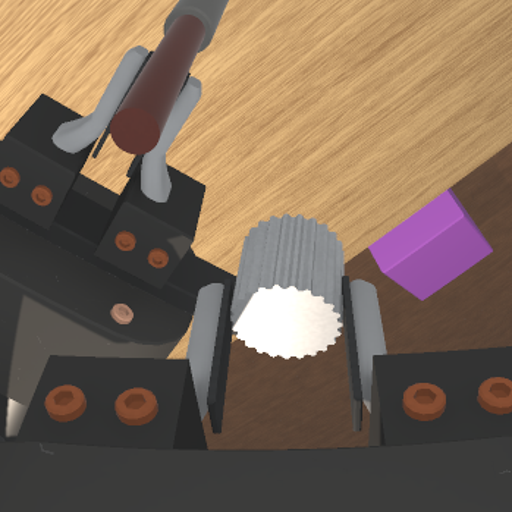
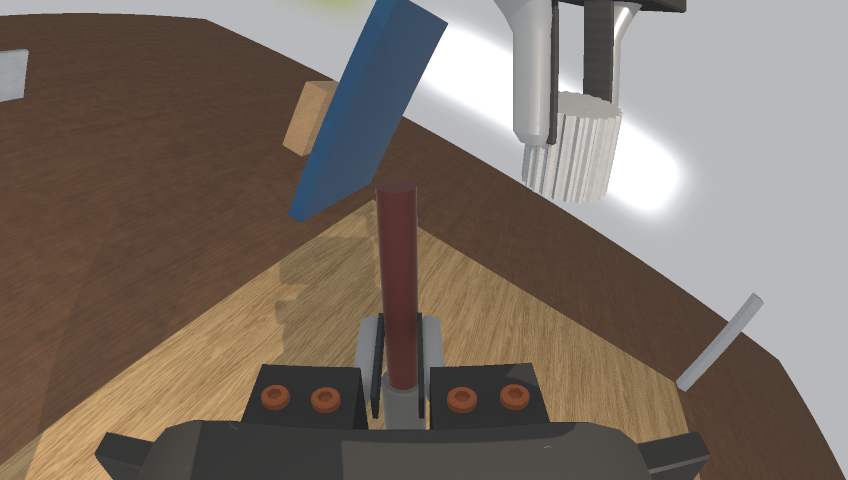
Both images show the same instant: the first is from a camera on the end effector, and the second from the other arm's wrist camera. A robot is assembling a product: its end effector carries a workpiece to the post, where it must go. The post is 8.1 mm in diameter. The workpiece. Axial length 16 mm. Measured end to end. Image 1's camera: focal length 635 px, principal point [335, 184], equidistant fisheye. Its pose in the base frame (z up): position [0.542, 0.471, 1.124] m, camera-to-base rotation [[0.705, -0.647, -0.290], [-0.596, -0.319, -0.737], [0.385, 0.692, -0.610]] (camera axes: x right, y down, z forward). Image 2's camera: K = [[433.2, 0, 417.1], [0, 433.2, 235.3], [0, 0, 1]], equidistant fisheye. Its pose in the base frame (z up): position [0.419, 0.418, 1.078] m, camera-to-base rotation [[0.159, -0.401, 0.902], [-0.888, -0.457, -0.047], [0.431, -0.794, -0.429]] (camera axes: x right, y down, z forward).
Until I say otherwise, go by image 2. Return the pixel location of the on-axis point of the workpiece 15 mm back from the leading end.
[575, 107]
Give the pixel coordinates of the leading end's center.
[564, 181]
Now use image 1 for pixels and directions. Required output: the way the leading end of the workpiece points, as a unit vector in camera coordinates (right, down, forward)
[0.03, -0.60, 0.80]
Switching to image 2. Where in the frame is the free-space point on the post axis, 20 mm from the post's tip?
[393, 82]
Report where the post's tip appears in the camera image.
[396, 185]
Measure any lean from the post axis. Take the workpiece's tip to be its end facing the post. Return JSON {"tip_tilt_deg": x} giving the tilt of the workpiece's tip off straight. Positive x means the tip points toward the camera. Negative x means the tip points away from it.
{"tip_tilt_deg": -8}
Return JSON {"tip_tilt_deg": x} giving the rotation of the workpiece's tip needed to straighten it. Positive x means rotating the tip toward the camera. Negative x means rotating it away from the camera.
{"tip_tilt_deg": 8}
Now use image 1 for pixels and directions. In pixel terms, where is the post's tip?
[134, 131]
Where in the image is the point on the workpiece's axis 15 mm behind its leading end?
[285, 321]
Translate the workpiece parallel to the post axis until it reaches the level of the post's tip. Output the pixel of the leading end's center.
[293, 244]
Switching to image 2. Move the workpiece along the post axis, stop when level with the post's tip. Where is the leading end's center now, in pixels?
[563, 192]
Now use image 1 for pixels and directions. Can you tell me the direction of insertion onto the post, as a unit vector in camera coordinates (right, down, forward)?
[-0.05, -0.51, 0.86]
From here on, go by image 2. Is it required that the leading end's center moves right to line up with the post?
no
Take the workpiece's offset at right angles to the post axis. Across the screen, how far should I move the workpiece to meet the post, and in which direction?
32.5 mm to the left
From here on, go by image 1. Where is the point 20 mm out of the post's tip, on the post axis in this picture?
[100, 200]
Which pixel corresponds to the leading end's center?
[293, 252]
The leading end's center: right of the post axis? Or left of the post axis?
right
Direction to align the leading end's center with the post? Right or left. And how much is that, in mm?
left, 29.0 mm
